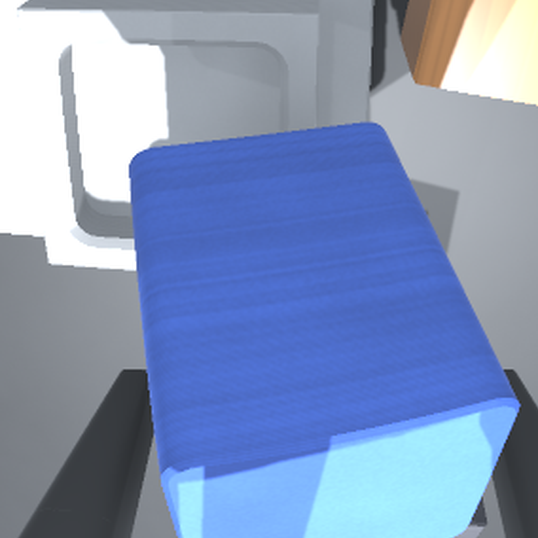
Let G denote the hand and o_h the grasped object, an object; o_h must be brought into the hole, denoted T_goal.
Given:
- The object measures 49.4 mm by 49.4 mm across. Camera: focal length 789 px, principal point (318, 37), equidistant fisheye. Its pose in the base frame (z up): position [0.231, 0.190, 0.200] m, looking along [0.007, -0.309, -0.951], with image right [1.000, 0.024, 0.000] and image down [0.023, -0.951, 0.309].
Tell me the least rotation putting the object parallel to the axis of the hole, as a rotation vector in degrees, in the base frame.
[-13, -14, 0]
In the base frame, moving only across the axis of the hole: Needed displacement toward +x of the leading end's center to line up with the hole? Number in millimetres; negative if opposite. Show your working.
Move to the right ≈ -23.1 mm, along [0.97, -0.24, 0.00]
Move further from the camera ≈ 0.3 mm, along [-0.24, -0.97, 0.00]
x: -23.1 × 0.97 + 0.3 × -0.24 = -22.5 mm
=> -22.5
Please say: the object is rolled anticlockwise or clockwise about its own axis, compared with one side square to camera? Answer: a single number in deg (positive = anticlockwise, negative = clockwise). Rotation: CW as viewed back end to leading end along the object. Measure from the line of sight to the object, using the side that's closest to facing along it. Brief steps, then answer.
Across its leading end, its midline runs from (145, 241) to (374, 210)
Square to the camera, that would run from (148, 254) to (374, 197)
So it's rolled about 9° clockwise
=> -9
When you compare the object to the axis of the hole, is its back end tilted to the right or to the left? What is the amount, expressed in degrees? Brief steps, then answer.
Leading end at (261, 227)
50 mm back along its center line: (319, 437)
If it were straight, that would be at (241, 398)
The difference has a component of 91.6 px to the right
At about 6.4 px/mm, that's 91.6 / 6.4 = 14.3 mm
Its back end leans asin(14.3 / 50) = 17° that way, so its leading end points to the left
=> right, 17°
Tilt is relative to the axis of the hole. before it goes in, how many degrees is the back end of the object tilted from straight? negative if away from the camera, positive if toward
-10°
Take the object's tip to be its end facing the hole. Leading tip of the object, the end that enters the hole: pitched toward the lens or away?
Toward the lens
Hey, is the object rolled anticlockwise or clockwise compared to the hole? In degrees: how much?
anticlockwise, 1°
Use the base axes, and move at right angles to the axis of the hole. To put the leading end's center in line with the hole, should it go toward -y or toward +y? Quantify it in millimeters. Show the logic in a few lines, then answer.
Move to the right ≈ -23.1 mm, along [0.97, -0.24, 0.00]
Move further from the camera ≈ 0.3 mm, along [-0.24, -0.97, 0.00]
y: -23.1 × -0.24 + 0.3 × -0.97 = 5.3 mm
=> +y, 5.3 mm
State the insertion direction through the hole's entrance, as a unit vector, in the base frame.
[0.00, 0.00, -1.00]
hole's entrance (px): (168, 153)
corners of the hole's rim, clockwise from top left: (53, 45), (279, 51), (278, 250), (75, 239)
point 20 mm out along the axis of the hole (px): (152, 196)
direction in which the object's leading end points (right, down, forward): [-0.23, -0.51, 0.83]
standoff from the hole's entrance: 21.6 mm
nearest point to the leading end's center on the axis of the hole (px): (150, 200)
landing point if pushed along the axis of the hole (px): (267, 177)
